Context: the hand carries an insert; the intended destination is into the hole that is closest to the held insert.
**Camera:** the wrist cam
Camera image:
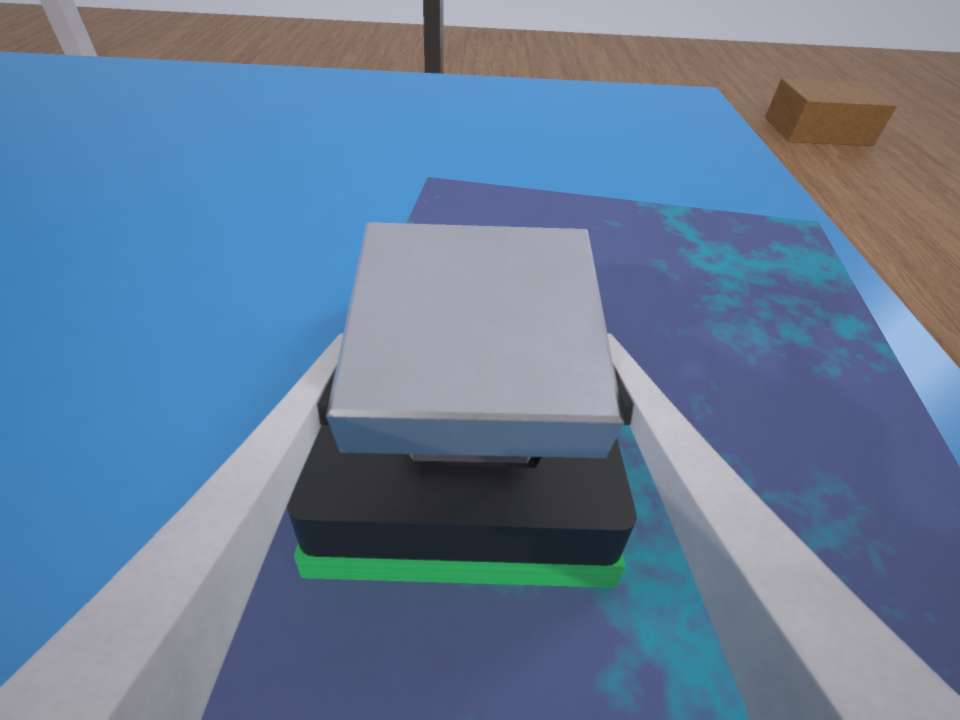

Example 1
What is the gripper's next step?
Tilt the insert's back end 13° further from the camera, pivoting on its leading end. Shift the insert 3 mm to the right and 3 mm further from the camera. Then push it straight in.
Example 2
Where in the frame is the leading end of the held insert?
(470, 426)
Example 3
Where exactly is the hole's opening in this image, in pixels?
(479, 436)
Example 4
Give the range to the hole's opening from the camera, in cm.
17.1 cm
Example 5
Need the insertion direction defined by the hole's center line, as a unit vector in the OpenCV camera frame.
[-0.04, 0.77, 0.64]
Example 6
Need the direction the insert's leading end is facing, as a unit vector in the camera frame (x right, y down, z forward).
[-0.03, 0.60, 0.80]
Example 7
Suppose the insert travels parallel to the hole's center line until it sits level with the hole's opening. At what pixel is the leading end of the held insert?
(469, 442)
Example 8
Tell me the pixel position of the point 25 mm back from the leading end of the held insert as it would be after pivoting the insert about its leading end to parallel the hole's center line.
(474, 366)
